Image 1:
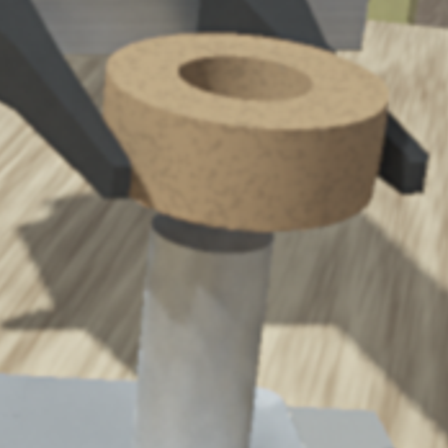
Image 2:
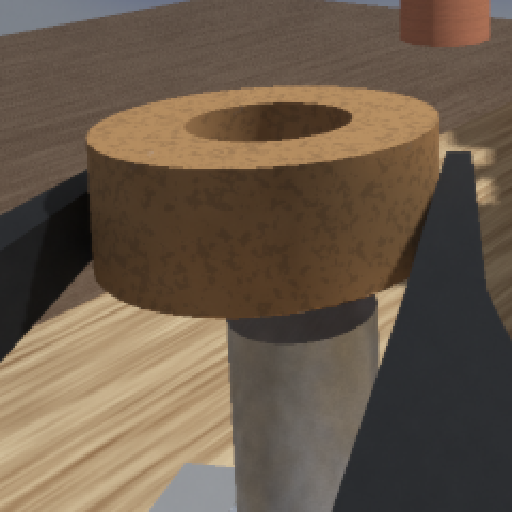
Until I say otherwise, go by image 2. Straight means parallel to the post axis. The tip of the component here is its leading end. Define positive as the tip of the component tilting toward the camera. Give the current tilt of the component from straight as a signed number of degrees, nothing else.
3

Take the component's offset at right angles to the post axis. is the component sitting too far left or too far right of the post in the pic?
too far left

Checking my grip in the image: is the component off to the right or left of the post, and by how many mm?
Left, 3.7 mm
